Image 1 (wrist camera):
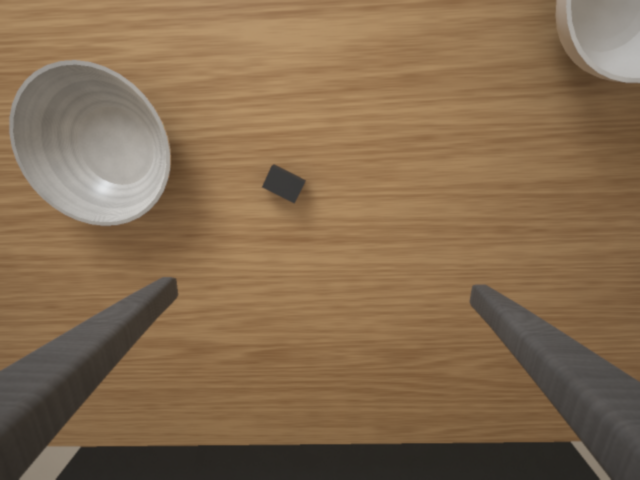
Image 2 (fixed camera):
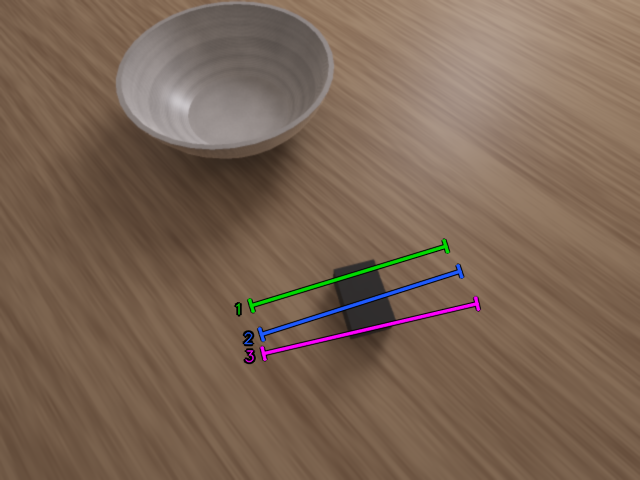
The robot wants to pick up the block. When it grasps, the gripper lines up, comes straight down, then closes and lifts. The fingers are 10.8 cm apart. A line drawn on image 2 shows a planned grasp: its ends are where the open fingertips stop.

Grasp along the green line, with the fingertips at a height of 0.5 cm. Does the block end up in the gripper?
Yes
